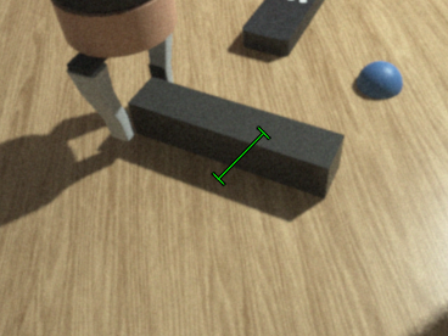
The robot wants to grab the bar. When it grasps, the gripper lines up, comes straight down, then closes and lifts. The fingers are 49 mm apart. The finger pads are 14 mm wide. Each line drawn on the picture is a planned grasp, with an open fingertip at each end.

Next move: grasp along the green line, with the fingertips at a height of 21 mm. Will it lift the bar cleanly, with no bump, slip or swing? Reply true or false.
false
